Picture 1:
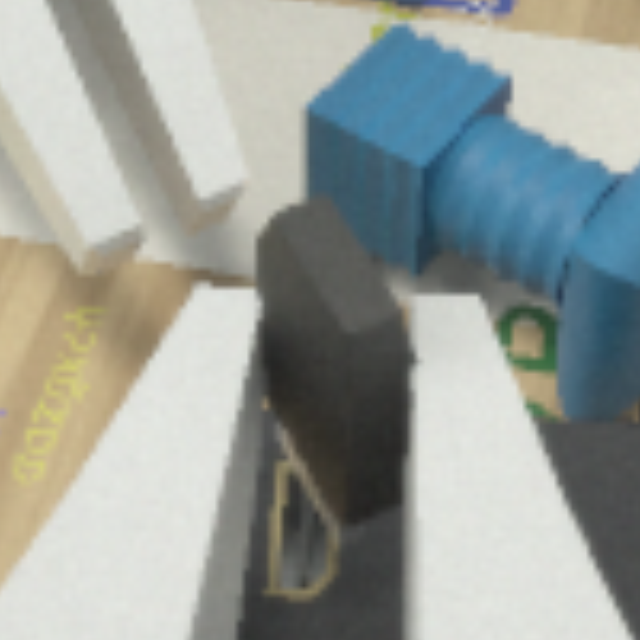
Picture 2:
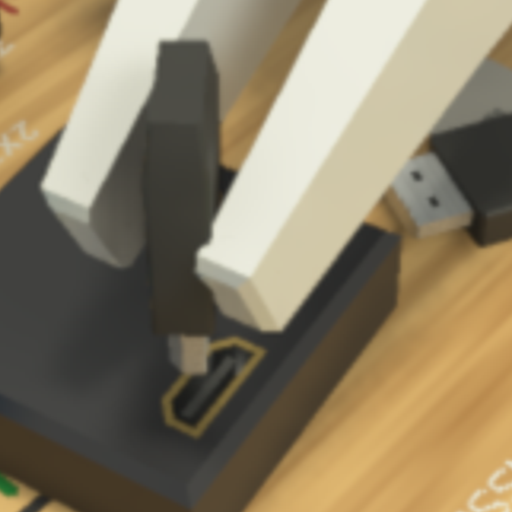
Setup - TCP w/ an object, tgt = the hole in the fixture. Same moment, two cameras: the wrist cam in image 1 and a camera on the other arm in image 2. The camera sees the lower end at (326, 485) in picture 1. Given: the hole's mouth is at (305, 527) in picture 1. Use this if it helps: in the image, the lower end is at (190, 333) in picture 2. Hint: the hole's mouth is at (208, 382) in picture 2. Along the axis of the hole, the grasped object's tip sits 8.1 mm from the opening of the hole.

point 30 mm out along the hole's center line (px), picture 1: (305, 355)
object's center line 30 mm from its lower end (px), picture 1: (334, 317)
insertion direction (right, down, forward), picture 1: [-0.03, 0.74, 0.67]
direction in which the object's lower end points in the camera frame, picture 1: [-0.05, 0.70, 0.71]
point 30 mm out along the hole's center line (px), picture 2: (198, 213)
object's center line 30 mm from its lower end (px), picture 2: (182, 142)
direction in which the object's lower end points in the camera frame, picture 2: [0.02, 0.69, 0.73]
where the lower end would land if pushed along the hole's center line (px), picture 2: (193, 375)
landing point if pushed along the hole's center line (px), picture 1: (326, 528)

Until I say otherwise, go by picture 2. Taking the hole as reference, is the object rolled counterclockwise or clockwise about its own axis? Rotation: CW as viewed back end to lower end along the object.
counterclockwise

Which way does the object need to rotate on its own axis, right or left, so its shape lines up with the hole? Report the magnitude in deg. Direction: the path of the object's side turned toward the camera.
left, 30 deg

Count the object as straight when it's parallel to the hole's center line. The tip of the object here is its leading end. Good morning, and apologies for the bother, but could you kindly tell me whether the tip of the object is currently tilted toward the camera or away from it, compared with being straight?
Toward

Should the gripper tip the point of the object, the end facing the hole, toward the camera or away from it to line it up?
Away from it

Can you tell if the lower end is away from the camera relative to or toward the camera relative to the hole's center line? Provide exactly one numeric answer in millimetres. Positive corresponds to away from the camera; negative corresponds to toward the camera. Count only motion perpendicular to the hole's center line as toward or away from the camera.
1.3

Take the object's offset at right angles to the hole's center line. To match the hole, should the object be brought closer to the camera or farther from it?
Closer

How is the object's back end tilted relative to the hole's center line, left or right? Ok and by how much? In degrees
right, 1 deg
